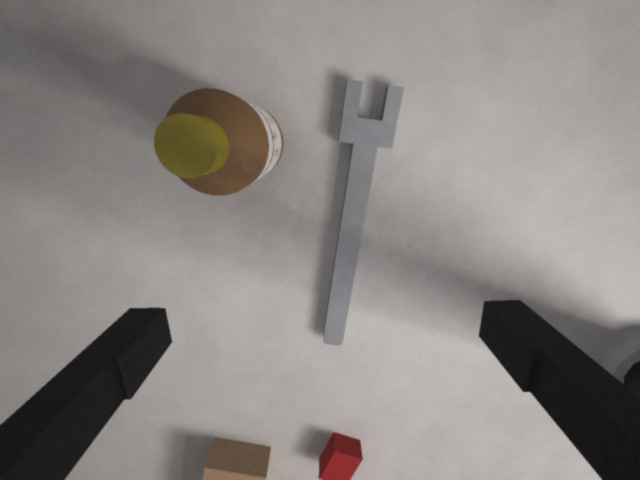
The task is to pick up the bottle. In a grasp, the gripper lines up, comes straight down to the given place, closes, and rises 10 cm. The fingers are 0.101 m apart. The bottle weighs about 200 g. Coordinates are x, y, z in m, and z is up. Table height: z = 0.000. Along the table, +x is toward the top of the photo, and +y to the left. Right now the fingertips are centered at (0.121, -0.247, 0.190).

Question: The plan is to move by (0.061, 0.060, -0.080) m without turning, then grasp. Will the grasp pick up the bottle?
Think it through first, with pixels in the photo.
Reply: Open fingertips: (104, 129) and (303, 124)
Their height above the table: 0.110 m
Way in: clear.
The fingers overlap it by 0.022 m from their tips.
Width at the pads: 0.027 m
Once gripped, the pads press on it about 10° from head-on.
Weight: about 200 g
Center of mass: (231, 143), 0.009 m horizontally from the middle of where it's gripped
The pads can hold that.
Answer: Yes.

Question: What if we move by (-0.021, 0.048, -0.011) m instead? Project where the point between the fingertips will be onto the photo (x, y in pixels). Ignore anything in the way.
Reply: (197, 354)

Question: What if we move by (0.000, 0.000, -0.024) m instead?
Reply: (323, 287)

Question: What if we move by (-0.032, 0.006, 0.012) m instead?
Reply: (307, 428)

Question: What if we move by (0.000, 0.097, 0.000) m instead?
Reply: (25, 321)

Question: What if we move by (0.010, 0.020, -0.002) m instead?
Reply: (261, 291)

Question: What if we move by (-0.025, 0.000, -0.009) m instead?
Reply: (323, 366)

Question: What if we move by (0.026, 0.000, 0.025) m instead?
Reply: (326, 284)

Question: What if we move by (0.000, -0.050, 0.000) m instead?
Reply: (479, 321)
